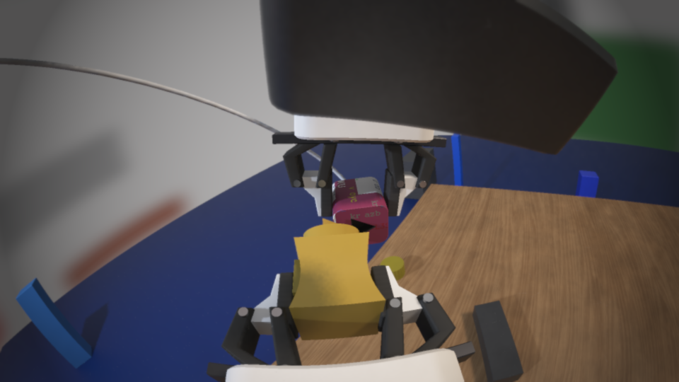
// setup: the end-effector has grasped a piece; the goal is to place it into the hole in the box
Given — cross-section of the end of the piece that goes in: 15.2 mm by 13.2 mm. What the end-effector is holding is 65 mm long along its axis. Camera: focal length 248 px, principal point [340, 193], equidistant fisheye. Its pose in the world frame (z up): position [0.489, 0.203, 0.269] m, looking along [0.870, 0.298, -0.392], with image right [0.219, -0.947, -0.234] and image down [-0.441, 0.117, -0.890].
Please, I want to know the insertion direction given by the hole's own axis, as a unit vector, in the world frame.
[0.96, 0.24, 0.16]
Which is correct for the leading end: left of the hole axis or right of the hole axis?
Left
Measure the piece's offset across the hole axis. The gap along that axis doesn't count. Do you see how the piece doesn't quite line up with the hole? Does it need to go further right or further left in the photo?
It needs to go further right.
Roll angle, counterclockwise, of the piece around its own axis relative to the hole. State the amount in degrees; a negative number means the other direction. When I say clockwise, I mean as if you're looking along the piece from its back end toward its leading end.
-5
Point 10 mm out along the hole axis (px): [362, 239]
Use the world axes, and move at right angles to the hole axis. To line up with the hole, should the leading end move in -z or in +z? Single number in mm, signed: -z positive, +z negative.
+8
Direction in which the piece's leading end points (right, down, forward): [-0.08, -0.55, 0.83]
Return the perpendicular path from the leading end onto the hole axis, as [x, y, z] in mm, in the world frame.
[5.4, -16.3, -8.4]
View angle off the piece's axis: 41°
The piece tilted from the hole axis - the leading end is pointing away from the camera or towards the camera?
Towards
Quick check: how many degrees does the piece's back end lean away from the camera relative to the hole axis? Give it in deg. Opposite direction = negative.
+2
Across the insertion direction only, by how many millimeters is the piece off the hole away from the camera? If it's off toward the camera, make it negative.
-6 mm
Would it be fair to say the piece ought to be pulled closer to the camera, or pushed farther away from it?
pushed
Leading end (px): [330, 226]
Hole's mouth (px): [360, 228]
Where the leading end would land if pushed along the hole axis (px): [330, 224]
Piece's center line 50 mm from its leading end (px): [336, 296]
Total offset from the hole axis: 19 mm
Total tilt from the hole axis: 2°
